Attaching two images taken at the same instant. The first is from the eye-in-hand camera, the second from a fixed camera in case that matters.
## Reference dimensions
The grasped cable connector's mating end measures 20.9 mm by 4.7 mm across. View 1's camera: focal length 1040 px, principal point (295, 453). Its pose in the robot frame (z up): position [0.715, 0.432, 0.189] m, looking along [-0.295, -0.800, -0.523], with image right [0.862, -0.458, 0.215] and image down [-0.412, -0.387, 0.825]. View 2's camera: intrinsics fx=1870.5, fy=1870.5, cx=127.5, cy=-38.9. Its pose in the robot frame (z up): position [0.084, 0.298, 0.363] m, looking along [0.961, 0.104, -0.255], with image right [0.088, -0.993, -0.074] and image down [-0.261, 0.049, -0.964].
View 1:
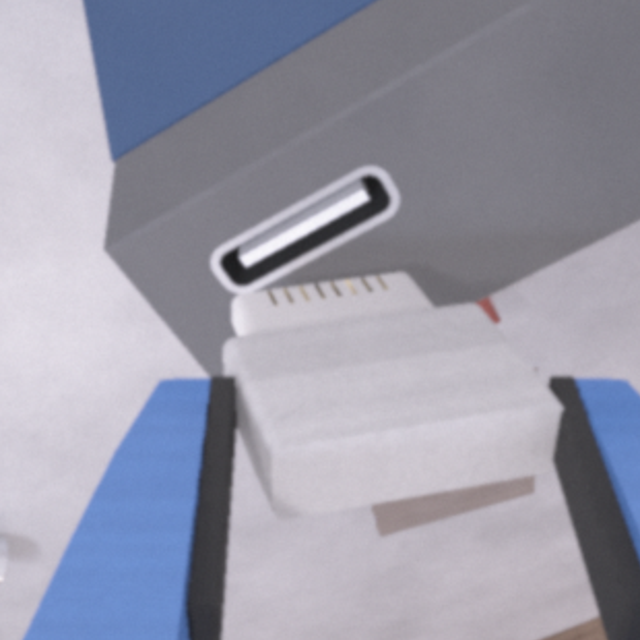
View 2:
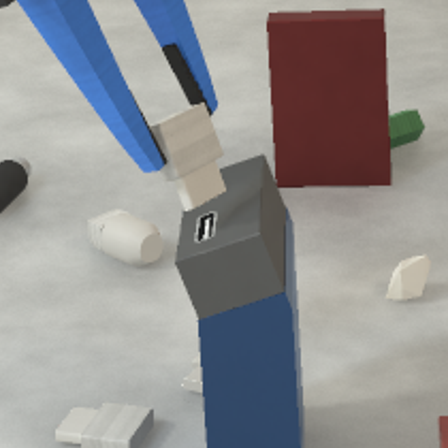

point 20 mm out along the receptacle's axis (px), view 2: (185, 176)
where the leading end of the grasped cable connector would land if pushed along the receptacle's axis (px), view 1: (315, 257)
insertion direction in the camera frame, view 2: [0.37, 0.90, 0.21]
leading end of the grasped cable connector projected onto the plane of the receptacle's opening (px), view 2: (215, 224)
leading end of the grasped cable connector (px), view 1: (322, 300)
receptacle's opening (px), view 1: (303, 232)
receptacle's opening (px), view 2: (205, 226)
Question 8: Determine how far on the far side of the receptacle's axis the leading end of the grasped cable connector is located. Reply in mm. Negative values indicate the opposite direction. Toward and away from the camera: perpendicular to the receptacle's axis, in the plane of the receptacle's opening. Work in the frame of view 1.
+4
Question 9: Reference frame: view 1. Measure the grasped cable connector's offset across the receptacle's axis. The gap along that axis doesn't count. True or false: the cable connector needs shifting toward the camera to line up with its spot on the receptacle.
True
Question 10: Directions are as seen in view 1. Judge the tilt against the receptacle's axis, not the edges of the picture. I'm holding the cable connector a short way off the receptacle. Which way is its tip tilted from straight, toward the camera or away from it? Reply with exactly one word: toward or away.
away
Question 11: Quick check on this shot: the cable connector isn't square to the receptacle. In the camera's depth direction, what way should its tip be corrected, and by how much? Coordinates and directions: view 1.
Toward the camera, 5°
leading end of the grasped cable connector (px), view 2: (206, 200)
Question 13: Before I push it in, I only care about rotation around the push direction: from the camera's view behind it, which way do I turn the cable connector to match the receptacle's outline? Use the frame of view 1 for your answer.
Counterclockwise
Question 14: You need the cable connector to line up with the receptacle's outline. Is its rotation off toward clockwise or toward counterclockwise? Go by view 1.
It's off toward clockwise.
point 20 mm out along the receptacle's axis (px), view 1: (317, 332)
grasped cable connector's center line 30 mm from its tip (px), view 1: (413, 449)
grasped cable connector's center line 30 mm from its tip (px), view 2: (176, 119)
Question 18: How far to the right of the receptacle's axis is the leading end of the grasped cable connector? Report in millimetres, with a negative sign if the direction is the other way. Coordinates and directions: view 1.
+1
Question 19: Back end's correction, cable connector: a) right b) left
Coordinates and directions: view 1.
b
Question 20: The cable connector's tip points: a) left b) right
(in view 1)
a
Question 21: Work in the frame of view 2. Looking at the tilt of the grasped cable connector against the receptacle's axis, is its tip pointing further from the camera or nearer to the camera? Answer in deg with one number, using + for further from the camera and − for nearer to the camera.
-12
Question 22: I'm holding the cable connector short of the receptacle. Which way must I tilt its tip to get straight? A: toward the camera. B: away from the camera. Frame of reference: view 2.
B
